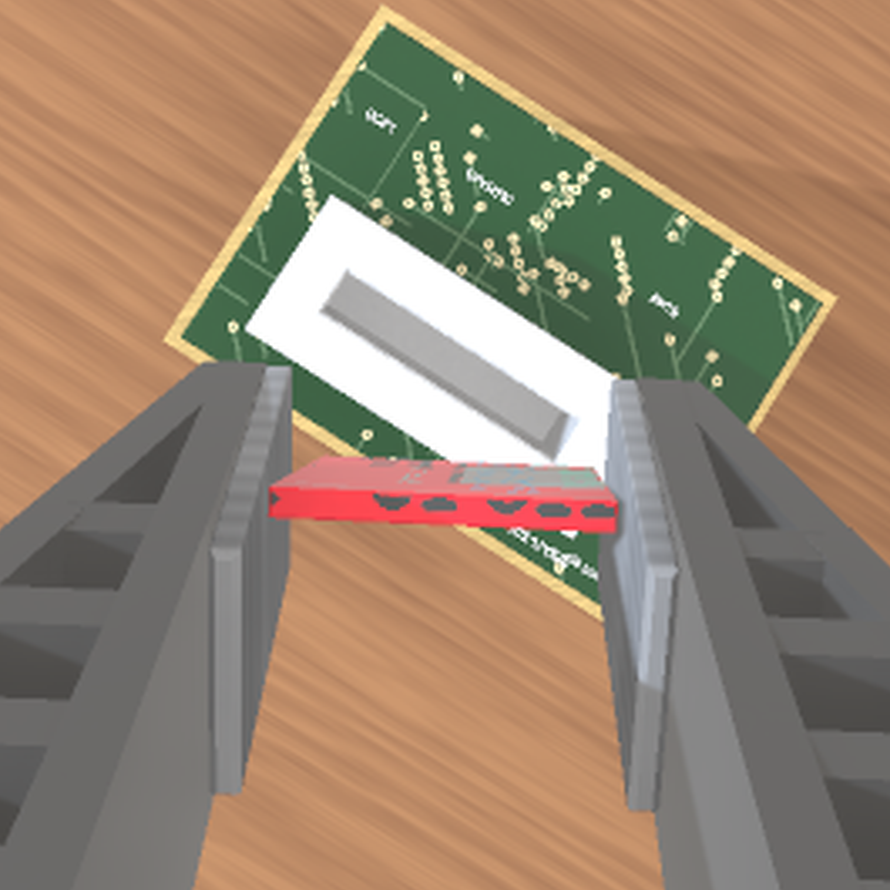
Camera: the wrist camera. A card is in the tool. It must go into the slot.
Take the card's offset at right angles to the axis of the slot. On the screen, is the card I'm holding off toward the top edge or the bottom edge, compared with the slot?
bottom
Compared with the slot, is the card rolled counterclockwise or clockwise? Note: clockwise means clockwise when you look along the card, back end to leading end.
counterclockwise
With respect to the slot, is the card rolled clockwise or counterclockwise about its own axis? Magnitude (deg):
counterclockwise, 30.4°
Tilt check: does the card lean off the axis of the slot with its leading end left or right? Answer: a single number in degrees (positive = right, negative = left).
4.7
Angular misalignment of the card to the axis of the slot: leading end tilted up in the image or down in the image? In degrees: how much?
down, 4.9°
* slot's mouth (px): [451, 367]
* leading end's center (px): [458, 473]
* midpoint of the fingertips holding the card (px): [447, 473]
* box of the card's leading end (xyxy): [322, 455, 593, 491]
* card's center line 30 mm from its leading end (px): [443, 507]
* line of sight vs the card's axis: 4.8°
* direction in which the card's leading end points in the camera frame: [0.03, 0.14, 0.99]
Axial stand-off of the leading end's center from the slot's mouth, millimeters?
Can't tell exactly when looking along the axis: roughly 5 to 21 mm. A side view would help.
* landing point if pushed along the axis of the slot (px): [453, 457]
